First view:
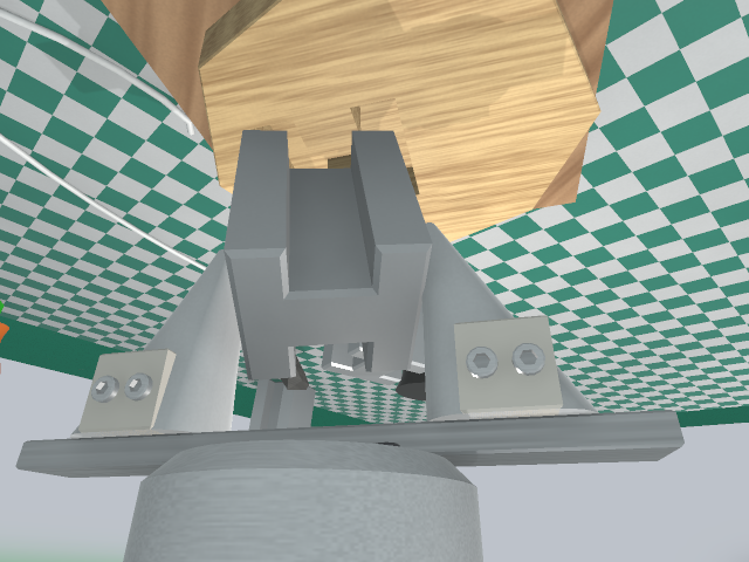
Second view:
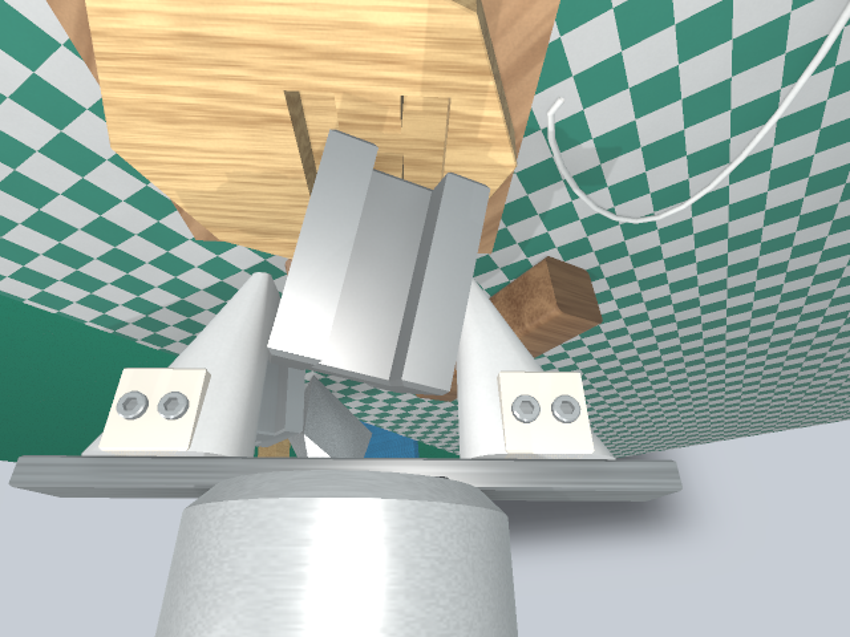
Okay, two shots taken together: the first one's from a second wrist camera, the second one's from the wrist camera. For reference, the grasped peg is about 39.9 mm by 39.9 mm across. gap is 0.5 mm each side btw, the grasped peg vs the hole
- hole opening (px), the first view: (343, 164)
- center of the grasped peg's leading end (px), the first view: (320, 192)
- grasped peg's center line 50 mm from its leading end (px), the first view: (330, 315)
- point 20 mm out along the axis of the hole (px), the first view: (343, 218)
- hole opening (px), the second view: (372, 158)
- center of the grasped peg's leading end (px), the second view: (393, 189)
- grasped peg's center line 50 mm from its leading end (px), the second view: (348, 369)
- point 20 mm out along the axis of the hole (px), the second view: (365, 213)
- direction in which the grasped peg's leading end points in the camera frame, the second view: [0.21, -0.95, 0.21]
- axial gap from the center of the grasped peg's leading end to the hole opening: 10.1 mm
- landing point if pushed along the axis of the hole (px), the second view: (395, 162)
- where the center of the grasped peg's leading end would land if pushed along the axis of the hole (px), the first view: (321, 166)
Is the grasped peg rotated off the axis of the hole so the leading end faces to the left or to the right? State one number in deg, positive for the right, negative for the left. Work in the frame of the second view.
8
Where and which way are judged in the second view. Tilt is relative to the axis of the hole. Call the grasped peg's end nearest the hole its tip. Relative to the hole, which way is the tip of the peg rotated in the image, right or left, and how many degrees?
Right, 8 degrees
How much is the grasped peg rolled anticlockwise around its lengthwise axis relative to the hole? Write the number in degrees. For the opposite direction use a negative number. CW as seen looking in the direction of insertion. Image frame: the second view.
-19
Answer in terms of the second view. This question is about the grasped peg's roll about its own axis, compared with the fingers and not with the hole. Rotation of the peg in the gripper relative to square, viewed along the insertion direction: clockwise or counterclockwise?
Clockwise
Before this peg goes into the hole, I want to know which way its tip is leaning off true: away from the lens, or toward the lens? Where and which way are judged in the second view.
Toward the lens
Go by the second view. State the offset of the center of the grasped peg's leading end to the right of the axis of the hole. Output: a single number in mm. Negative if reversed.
6.6
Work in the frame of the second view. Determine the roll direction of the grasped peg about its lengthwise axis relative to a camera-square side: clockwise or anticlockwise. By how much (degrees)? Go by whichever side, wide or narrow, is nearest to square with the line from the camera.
clockwise, 9 degrees
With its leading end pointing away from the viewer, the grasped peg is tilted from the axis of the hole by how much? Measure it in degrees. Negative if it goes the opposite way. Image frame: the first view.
19
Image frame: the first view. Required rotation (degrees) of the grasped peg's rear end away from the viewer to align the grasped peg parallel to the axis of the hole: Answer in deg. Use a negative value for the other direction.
19
